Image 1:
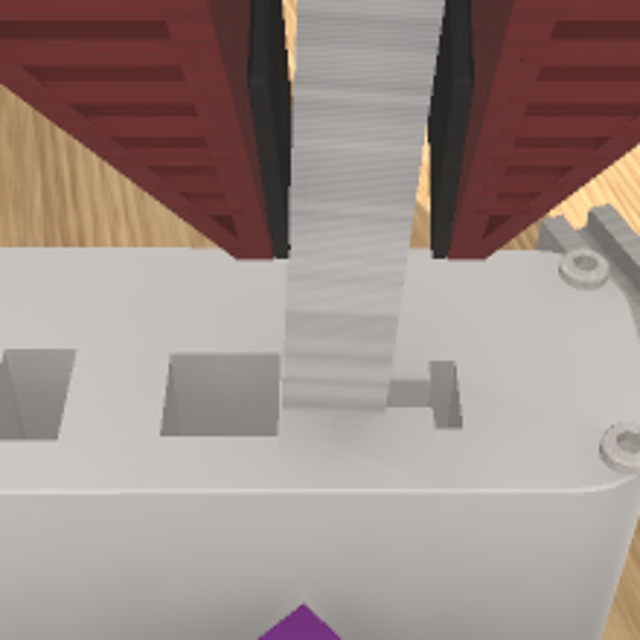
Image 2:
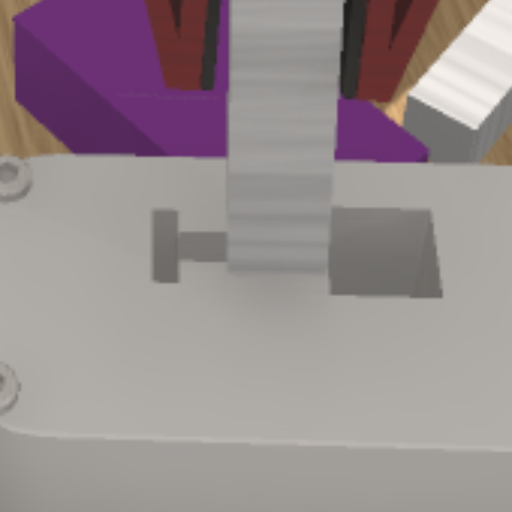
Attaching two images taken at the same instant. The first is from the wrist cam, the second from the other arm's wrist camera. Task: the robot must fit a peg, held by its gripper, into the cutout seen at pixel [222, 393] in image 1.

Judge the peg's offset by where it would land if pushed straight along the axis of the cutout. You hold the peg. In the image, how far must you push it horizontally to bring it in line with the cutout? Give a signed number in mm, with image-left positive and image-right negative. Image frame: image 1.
+13.7 mm

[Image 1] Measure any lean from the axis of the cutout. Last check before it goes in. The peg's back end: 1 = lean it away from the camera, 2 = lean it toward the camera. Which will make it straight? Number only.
1

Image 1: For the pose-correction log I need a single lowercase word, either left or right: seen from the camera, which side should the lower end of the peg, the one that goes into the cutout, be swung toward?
right
